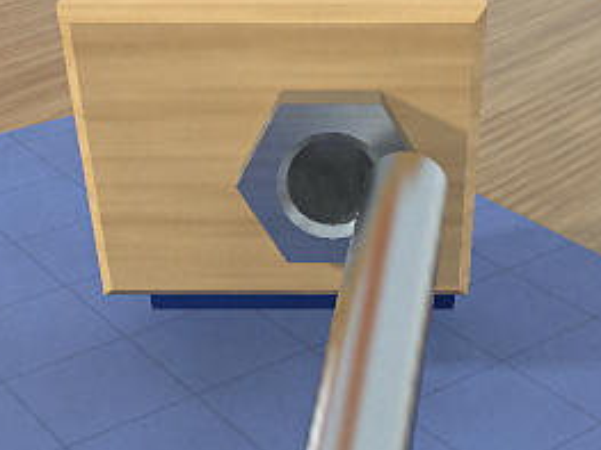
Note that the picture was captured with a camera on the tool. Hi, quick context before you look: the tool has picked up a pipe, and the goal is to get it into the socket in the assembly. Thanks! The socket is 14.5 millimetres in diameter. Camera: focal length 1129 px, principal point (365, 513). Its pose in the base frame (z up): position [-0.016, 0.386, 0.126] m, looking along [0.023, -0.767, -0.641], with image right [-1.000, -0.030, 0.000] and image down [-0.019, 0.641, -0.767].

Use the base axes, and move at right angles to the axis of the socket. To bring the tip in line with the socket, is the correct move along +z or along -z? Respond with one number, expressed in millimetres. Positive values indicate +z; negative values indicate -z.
-1.3
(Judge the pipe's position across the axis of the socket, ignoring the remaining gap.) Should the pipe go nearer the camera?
No
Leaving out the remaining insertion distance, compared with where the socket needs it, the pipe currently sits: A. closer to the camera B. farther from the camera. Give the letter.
A
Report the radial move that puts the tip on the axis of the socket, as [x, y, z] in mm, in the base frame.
[11.5, 0.3, -1.3]
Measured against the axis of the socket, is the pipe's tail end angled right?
No
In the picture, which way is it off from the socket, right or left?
right
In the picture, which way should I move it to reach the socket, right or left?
left
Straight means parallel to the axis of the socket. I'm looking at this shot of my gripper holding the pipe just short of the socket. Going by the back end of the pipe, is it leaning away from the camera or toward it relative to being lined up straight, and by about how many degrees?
Away from the camera, 9°
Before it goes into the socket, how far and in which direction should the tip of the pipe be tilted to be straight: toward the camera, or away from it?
9° away from the camera
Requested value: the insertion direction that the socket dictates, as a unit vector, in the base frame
[0.03, -1.00, 0.00]
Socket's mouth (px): (332, 187)
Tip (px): (406, 190)
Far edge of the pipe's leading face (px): (406, 226)
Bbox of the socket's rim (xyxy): [286, 142, 377, 229]
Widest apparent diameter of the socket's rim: 92 px
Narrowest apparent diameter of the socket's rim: 87 px
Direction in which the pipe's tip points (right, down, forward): [0.13, -0.75, 0.65]
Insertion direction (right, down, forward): [0.00, -0.64, 0.77]
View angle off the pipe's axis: 33 degrees
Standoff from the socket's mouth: 4.2 mm
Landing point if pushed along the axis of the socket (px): (405, 178)
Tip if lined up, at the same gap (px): (331, 198)
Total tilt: 12 degrees
